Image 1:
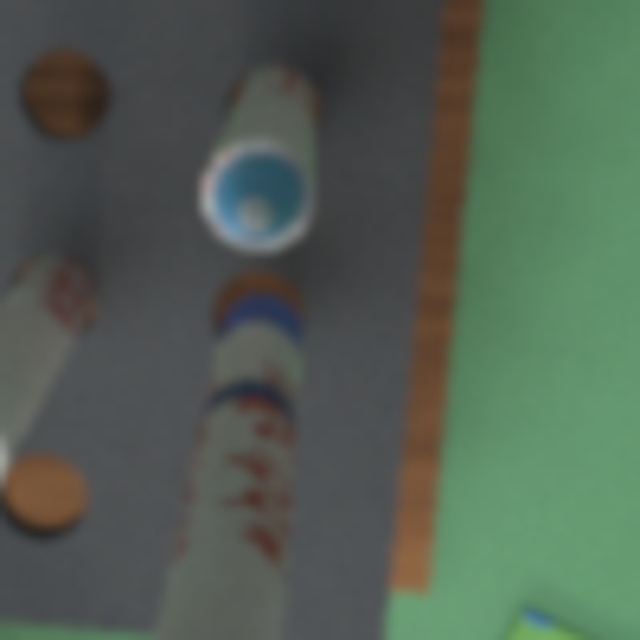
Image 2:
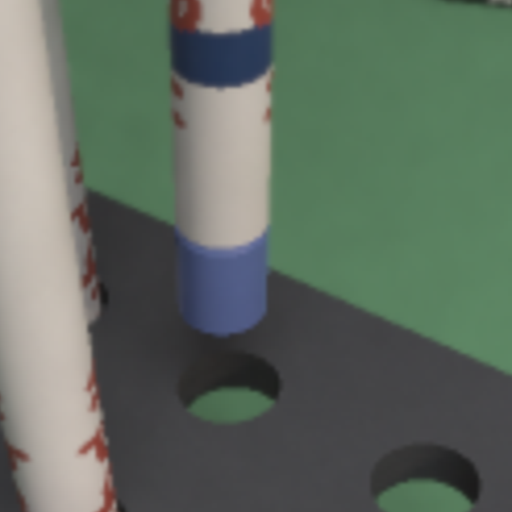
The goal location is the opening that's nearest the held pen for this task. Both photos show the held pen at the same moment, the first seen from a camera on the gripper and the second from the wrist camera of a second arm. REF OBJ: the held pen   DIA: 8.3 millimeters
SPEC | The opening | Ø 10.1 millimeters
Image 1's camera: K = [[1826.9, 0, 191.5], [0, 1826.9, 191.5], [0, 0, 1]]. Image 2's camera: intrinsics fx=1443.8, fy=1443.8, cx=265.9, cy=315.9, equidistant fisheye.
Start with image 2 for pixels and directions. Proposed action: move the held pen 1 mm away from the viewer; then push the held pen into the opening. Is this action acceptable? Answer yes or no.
No. That move goes the wrong way. Swing the held pen's tail end 3° to the left and 3° away from the viewer, pivoting on its leading end. Move the held pen 1 mm toward the viewer. Then push it straight in.
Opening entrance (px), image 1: [258, 316]
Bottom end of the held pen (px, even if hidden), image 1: [262, 329]
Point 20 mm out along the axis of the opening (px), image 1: [252, 361]
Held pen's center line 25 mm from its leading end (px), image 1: [251, 411]
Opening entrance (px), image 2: [229, 386]
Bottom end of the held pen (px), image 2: [222, 311]
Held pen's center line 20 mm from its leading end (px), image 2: [221, 139]
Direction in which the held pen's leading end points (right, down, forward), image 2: [-0.02, 0.72, 0.69]
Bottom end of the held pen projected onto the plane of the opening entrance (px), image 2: [227, 379]
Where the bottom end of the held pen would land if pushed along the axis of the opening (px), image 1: [264, 311]
